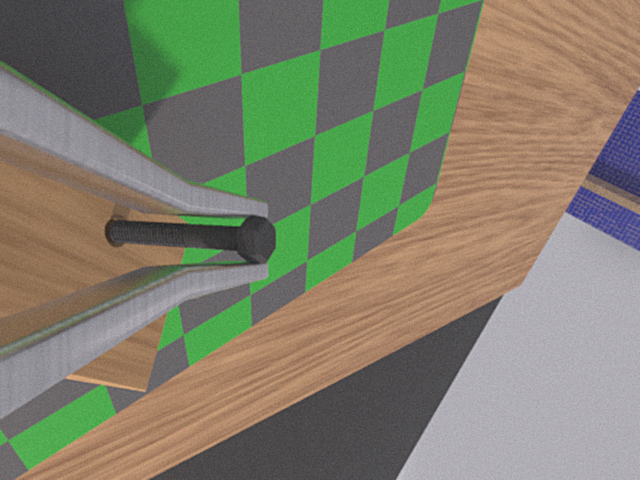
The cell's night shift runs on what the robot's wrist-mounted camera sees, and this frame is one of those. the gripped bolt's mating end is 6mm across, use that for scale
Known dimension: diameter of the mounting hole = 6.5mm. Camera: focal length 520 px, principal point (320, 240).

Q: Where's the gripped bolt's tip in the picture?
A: (117, 231)
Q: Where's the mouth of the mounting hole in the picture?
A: (117, 230)
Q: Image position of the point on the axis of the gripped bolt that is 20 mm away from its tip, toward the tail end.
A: (182, 235)
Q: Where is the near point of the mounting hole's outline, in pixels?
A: (107, 230)
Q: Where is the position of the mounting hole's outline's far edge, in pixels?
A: (126, 231)
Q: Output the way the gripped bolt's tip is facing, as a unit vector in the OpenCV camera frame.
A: [-0.92, -0.05, 0.38]
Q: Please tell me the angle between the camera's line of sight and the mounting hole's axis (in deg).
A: 45.8
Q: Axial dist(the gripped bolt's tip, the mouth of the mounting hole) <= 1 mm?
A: yes
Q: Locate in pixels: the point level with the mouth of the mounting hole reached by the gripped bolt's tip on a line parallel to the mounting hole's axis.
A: (117, 231)
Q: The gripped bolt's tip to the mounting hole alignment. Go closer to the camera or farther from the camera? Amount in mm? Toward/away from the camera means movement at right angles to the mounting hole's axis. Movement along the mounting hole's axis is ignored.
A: 0.0 mm
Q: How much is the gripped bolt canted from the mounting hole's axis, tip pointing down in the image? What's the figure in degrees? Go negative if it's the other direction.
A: -2.1
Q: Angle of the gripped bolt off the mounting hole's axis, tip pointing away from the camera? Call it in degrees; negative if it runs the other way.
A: -0.5
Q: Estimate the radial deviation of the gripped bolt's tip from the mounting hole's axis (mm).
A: 0.1
